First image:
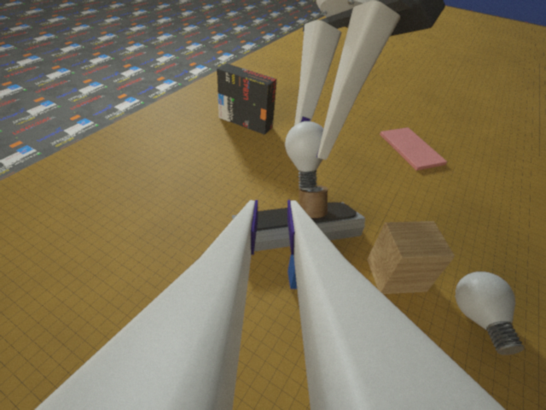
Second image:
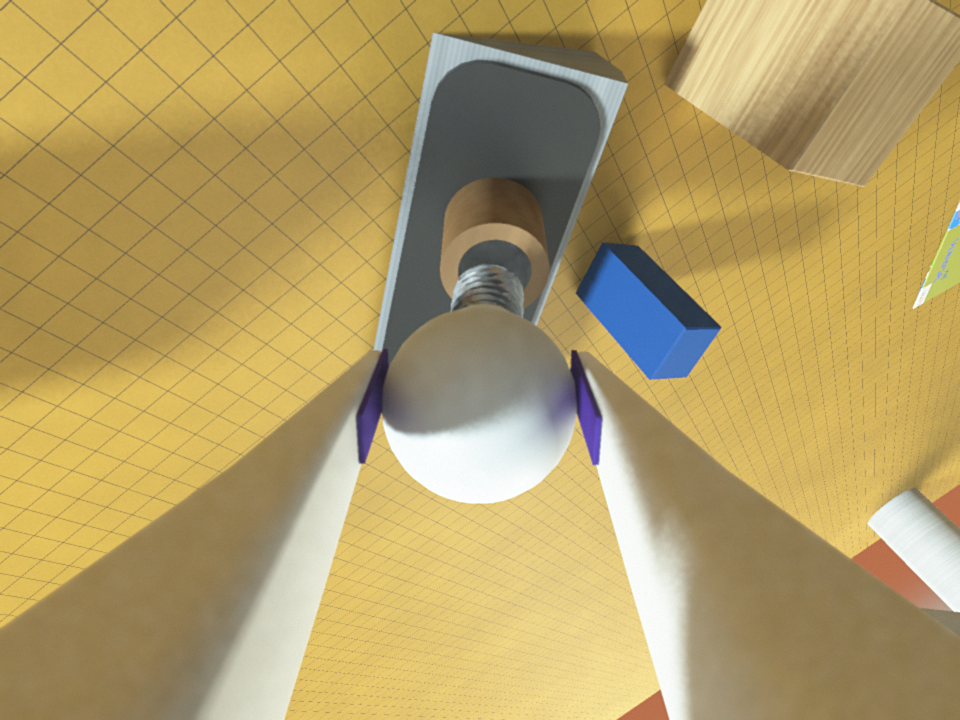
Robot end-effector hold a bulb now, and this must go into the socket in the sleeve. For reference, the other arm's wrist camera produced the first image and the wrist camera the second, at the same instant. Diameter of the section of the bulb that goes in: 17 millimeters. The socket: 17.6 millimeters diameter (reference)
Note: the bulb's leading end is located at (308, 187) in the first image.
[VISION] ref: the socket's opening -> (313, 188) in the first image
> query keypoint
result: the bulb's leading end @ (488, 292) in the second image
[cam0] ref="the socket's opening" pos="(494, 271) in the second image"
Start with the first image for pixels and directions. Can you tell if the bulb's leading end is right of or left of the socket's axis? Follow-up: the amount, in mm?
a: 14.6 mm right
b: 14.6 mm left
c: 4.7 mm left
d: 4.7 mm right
c
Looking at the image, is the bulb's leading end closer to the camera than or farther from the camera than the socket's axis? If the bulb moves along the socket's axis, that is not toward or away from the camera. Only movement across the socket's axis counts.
closer
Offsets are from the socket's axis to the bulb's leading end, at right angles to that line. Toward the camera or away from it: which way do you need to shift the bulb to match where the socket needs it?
Away
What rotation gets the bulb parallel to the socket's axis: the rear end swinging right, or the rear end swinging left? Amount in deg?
1.2 degrees right
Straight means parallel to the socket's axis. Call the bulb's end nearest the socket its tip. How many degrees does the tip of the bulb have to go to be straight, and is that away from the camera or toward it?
2.9°, away from the camera
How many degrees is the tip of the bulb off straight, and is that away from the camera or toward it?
2.9°, toward the camera
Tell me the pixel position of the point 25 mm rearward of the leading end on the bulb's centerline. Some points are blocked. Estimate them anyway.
(307, 160)
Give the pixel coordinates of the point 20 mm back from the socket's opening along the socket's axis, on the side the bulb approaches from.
(313, 167)
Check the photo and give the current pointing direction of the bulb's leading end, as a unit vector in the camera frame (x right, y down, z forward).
[0.05, 0.96, 0.28]
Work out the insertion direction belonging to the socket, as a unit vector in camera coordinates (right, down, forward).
[0.04, 0.94, 0.33]
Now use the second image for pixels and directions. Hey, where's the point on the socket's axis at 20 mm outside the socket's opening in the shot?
(495, 322)
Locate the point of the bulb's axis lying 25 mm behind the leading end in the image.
(483, 358)
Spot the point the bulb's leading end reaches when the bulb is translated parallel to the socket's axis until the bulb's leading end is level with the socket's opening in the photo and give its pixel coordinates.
(488, 288)
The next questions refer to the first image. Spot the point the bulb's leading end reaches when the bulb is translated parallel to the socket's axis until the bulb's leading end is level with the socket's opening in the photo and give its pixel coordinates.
(308, 189)
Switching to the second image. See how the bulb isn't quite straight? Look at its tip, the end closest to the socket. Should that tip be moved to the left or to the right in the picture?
Left
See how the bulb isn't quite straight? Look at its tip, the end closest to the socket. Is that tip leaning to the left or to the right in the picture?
Right
